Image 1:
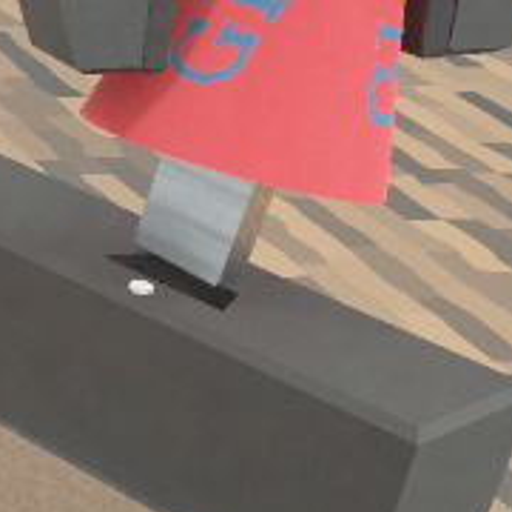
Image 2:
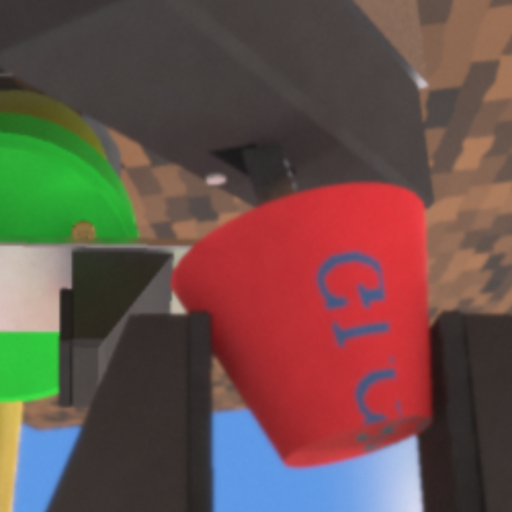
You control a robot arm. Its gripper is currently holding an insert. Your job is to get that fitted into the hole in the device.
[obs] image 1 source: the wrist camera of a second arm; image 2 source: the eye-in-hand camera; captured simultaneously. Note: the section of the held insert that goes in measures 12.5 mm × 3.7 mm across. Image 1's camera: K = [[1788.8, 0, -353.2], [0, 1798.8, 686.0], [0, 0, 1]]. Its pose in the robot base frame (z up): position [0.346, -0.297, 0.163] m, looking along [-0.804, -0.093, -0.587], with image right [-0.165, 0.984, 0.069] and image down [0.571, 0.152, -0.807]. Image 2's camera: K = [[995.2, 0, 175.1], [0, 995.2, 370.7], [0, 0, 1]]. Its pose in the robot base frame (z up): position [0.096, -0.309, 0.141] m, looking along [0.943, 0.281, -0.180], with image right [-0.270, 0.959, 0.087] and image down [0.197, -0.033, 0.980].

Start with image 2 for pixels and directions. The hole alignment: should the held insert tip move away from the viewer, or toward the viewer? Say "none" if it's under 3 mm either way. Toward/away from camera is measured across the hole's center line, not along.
none
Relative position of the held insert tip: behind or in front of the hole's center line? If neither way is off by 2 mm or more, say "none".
none
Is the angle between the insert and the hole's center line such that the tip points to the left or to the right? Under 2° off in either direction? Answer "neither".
Left
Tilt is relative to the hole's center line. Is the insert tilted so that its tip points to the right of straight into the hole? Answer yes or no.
no
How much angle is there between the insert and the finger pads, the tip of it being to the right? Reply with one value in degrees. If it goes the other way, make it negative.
-14
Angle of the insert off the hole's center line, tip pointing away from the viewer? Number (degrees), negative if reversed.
6
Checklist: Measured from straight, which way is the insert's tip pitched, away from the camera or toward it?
The tip is pitched 6° away from the camera.
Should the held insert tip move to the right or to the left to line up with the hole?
Left
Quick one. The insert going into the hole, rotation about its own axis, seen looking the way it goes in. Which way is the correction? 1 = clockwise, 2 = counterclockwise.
2
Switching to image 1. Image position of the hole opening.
(177, 277)
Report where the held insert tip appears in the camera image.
(189, 266)
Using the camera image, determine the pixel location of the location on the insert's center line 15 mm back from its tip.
(250, 95)
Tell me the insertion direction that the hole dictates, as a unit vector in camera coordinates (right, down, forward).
[-0.07, 0.81, 0.59]
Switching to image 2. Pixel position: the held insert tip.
(270, 168)
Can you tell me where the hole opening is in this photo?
(257, 164)
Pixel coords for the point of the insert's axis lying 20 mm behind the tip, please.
(325, 343)
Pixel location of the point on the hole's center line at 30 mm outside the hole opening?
(287, 447)
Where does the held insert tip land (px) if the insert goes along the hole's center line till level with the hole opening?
(269, 161)
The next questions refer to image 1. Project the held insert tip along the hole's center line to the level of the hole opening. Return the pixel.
(187, 274)
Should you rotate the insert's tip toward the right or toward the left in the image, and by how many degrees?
Toward the right, 5°
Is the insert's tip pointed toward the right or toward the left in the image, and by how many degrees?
Toward the left, 5°
